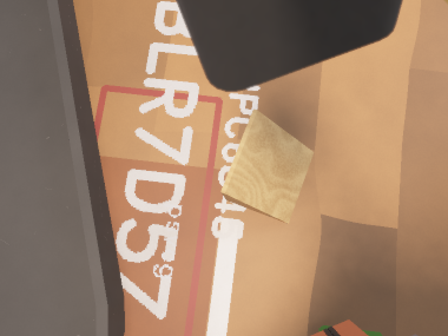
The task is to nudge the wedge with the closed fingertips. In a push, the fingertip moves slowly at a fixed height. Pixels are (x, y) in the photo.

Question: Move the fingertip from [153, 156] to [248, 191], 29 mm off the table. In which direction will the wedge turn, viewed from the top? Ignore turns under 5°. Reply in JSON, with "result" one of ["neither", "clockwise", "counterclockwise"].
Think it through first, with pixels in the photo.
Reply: In the photo, it goes mostly right.
The center of mass is at [262, 169]. Projected to the push's height, it's at [262, 163].
The push's line passes below the center of mass.
Pushing right, below the center of mass, turns it counterclockwise.
Answer: {"result": "counterclockwise"}
